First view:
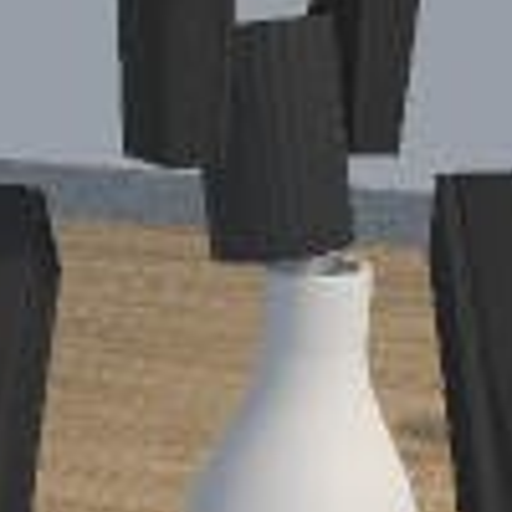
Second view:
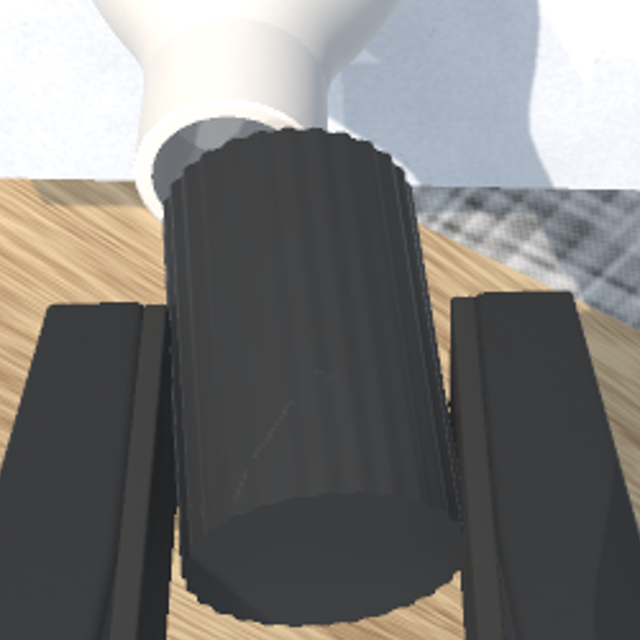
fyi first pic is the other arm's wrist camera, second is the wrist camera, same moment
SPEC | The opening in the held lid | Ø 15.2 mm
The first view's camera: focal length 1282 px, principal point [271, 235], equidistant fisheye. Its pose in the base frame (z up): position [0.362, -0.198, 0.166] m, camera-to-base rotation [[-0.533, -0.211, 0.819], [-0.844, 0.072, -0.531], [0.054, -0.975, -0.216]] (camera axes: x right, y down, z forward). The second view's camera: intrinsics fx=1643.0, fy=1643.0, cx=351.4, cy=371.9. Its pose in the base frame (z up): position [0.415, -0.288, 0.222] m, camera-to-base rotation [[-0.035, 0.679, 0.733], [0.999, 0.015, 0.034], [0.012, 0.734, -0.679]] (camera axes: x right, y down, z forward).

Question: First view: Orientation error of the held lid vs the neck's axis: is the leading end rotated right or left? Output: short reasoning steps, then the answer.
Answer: Leading end at [283, 250]
20 mm back along its center line: [266, 99]
If it were straight, that would be at [292, 99]
The difference has a component of 26.1 px left
At about 7.74 px/mm, that's 26.1 / 7.74 = 3.4 mm
Its rear end leans asin(3.4 / 20) = 10° that way, so its leading end points right
=> right
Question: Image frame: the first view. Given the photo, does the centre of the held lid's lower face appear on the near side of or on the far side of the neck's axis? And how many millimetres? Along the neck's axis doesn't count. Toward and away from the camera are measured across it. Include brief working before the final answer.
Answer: The first view: leading end at [283, 250], neck at [317, 264]
The second view: leading end at [288, 212], neck at [231, 179]
Let g be the gap along the axis, d the offset away from the first view's camera, and s the offset to the right in the first view
s ≈ -4.5 mm
In the first view it looks 1.6 mm out along the axis: 0.97 g + 0.24 d = 1.6
In the second view it looks 4.5 mm across the axis (right is positive): -0.51 d - 0.86 s = 4.5
Solving: g = 2.0 mm, d = -1.2 mm
=> 1.2 mm to the near side
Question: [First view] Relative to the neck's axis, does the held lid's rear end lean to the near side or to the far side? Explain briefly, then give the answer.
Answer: If it were straight, the held lid would be seen about 77° from end-on
It's seen about 81° from end-on
Its rear end leans 81 - 77 = 4° to the far side, so its leading end points to the near side
=> far side
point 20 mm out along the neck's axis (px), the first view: [326, 114]
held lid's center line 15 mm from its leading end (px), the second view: [306, 376]
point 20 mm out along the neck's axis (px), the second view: [219, 372]
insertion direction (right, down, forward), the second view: [-0.01, -0.73, 0.68]
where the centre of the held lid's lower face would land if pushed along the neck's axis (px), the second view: [288, 196]
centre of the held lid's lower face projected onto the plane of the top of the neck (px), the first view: [282, 264]
